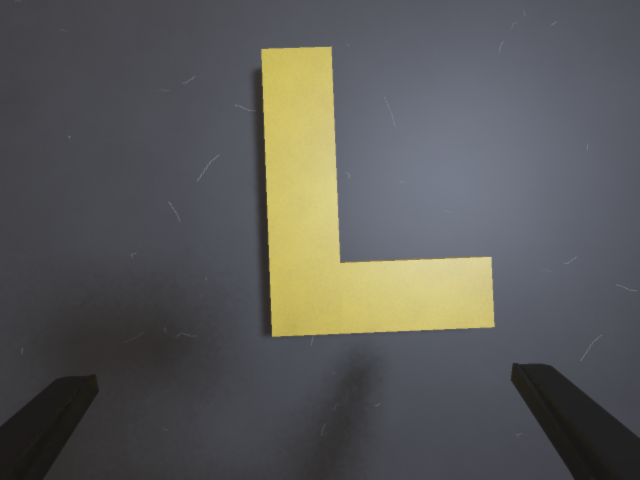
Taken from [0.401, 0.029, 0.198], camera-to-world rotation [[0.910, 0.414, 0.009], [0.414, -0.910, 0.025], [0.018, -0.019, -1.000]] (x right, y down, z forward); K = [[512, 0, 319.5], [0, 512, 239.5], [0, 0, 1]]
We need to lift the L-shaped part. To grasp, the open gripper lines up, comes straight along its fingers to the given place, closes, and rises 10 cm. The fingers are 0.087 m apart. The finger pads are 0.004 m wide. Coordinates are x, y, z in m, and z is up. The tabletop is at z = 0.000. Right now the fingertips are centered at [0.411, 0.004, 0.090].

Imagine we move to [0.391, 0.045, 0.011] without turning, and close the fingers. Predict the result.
It's held firmly, and lifts cleanly.

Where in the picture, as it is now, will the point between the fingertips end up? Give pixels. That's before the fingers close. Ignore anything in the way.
[304, 196]

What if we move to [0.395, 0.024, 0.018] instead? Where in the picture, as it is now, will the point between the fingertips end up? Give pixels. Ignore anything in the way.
[289, 253]

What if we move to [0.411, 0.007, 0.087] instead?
[312, 359]

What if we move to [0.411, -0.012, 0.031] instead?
[287, 375]
